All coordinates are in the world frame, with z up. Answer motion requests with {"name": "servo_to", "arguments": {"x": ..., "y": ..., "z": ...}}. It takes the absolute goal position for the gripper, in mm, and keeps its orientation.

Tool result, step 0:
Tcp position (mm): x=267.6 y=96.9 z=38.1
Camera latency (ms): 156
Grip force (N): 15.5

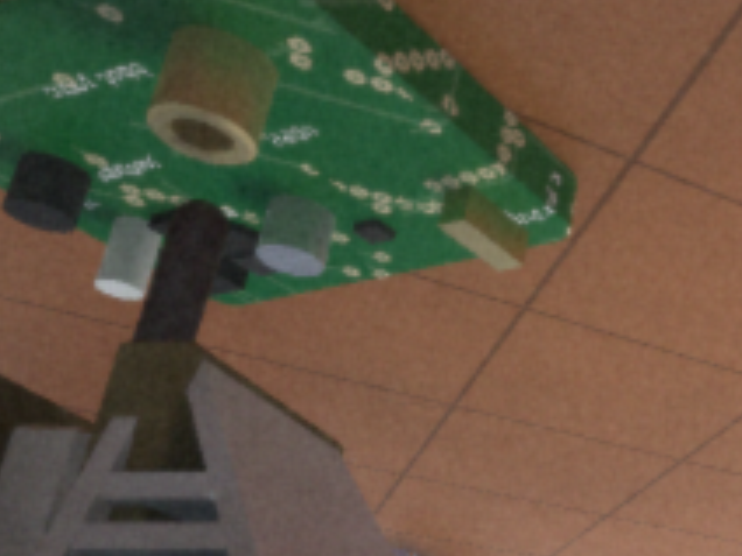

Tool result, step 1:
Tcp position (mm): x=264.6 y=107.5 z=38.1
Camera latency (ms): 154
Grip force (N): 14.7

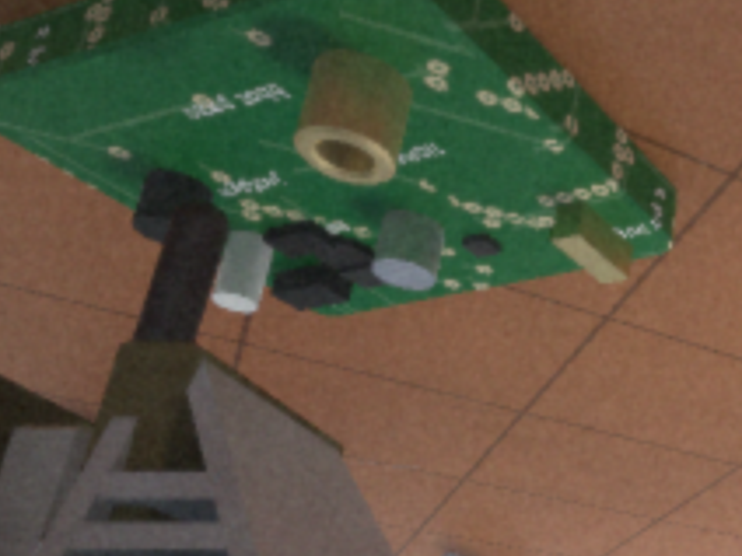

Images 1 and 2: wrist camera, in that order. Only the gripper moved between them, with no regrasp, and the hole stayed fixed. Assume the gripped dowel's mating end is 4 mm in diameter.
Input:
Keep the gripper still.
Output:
{"name": "servo_to", "arguments": {"x": 264.6, "y": 107.5, "z": 38.1}}
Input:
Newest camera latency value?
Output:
154 ms
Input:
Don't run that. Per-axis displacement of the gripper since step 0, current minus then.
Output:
x=-3.0 y=10.6 z=0.0
